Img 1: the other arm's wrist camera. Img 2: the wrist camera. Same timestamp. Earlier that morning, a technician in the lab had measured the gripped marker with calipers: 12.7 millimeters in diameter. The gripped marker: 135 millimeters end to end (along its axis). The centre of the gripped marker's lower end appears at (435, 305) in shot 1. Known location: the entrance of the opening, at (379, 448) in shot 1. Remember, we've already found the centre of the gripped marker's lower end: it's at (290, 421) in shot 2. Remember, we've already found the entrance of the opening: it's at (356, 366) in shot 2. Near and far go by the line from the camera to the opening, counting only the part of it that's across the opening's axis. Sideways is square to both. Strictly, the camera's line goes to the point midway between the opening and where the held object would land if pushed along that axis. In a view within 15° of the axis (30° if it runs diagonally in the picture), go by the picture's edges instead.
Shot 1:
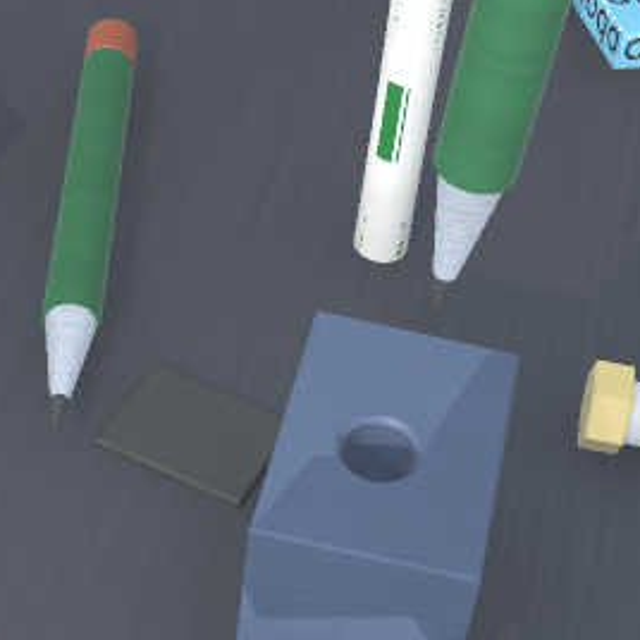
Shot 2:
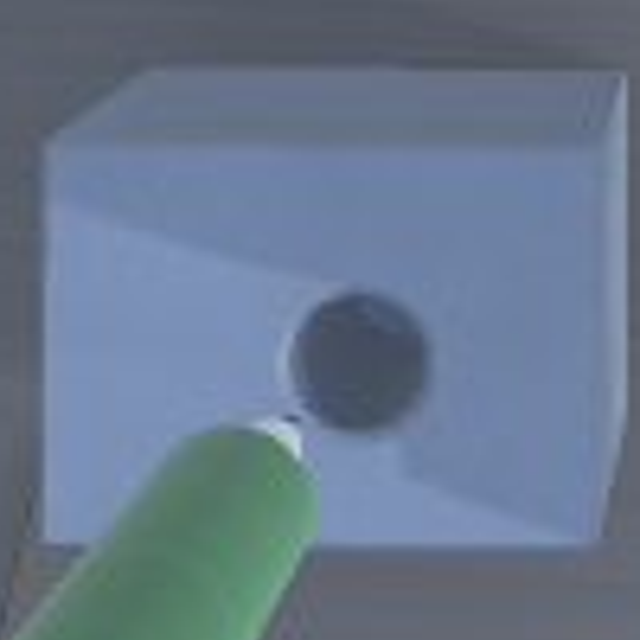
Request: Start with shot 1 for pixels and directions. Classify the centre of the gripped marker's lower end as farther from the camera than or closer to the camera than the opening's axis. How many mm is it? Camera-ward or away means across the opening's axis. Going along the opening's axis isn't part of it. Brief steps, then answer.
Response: Shot 1: leading end at (435, 305), opening at (379, 448)
Shot 2: leading end at (290, 421), opening at (356, 366)
Let g be the gap along the axis, d the offset away from shot 1's camera, and s the offset to the right in shot 1
s ≈ 4.6 mm
In shot 1 it looks 24.0 mm out along the axis: 0.66 g + 0.75 d - 0.01 s = 24.0
In shot 2 it looks -2.4 mm across the axis (right is positive): -0.85 d - 0.53 s = -2.4
Solving: g = 36.5 mm, d = 0.0 mm
Answer: 0.0 mm
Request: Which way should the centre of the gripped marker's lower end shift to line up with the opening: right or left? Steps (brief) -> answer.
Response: Leading end at (435, 305), opening at (379, 448)
Gap along the axis ≈ 36.5 mm
Pushed straight in, it lands at (405, 454)
Its miss has a component of 26.4 px right
Scale that way ≈ 5.74 px/mm
Offset = 26.4 / 5.74 = 4.6 mm
Answer: Left
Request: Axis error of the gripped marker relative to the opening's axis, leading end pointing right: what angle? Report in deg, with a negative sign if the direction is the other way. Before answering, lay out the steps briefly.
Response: Leading end at (435, 305)
50 mm back along its center line: (506, 57)
If it were straight, that would be at (488, 48)
The difference has a component of 18.7 px right
At about 7.24 px/mm, that's 18.7 / 7.24 = 2.6 mm
Its back end leans asin(2.6 / 50) = 3° that way, so its leading end points left
Answer: -3
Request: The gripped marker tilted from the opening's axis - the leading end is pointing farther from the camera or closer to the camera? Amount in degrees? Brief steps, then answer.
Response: If it were straight, the gripped marker would be seen about 47° from end-on
It's seen about 45° from end-on
Its back end leans 47 - 45 = 2° closer to the camera, so its leading end points farther from the camera
Answer: 2° farther
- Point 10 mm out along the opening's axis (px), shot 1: (386, 410)
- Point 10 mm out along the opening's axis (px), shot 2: (339, 393)
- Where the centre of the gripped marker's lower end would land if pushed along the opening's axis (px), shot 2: (355, 318)
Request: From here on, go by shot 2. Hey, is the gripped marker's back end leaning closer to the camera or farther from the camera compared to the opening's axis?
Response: Closer
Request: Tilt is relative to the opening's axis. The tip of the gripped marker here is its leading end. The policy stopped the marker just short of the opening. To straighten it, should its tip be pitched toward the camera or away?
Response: Its tip should be pitched toward the camera.
